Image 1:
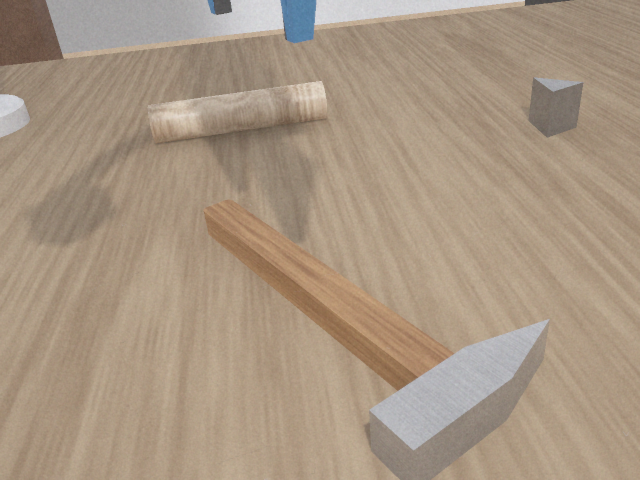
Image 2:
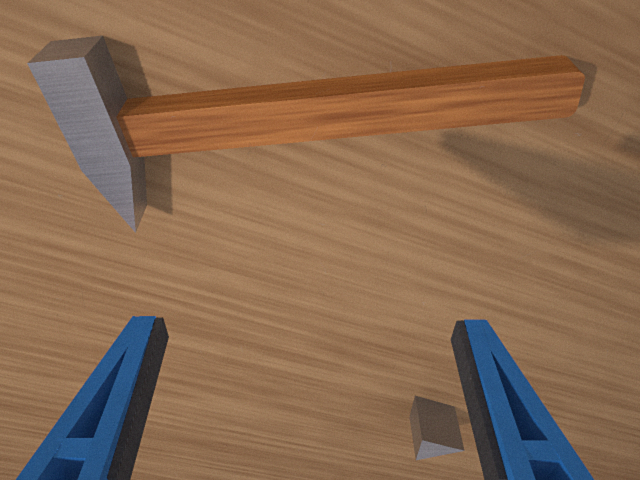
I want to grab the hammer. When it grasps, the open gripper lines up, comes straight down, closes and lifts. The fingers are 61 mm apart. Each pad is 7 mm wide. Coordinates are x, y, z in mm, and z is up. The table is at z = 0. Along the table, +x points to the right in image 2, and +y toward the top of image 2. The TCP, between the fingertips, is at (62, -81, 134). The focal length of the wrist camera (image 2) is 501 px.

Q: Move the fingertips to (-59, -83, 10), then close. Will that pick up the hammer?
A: No

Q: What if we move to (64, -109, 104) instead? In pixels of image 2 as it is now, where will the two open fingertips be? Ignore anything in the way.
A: (216, 307) and (423, 309)

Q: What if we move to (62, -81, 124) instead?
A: (175, 294) and (444, 297)
